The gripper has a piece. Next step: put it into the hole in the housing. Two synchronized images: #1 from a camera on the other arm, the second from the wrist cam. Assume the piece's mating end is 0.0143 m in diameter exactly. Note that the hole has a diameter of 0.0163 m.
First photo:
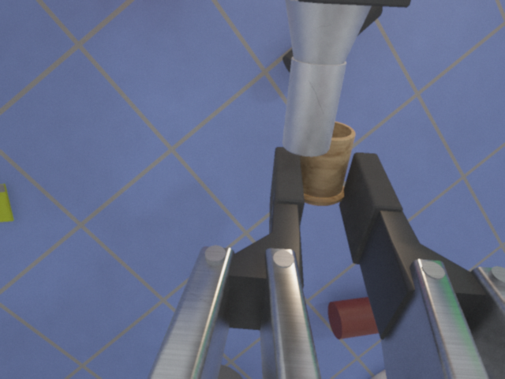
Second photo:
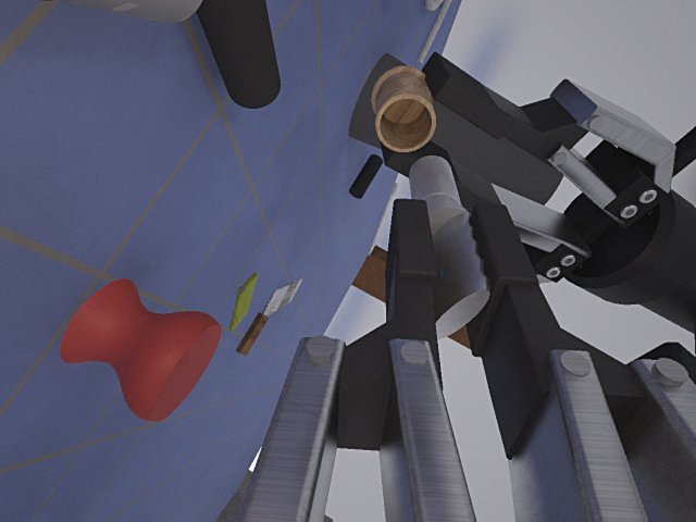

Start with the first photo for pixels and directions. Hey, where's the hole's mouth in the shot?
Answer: (327,128)
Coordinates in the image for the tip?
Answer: (305,146)
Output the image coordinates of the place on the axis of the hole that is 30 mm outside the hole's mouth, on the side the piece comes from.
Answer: (345,33)
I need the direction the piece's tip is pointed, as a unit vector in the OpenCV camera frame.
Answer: [-0.05, 0.84, 0.53]
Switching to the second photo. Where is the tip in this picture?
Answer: (429,174)
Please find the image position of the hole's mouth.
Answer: (405,124)
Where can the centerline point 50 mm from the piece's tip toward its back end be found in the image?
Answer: (448,269)
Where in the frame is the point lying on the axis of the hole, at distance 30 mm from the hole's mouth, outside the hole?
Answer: (411,168)
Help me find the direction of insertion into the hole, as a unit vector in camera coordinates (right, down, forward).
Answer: [0.05, -0.63, 0.78]
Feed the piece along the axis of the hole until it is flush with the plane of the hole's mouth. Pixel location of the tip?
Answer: (429,173)
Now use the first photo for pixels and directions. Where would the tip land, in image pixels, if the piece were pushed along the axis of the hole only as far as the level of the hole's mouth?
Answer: (305,147)
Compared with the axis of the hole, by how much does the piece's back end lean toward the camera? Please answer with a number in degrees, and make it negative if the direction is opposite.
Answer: 0
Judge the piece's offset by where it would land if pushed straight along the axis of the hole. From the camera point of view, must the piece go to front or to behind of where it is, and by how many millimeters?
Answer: To behind, 18.4 mm
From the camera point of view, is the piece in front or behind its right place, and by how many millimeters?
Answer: In front, 18.4 mm
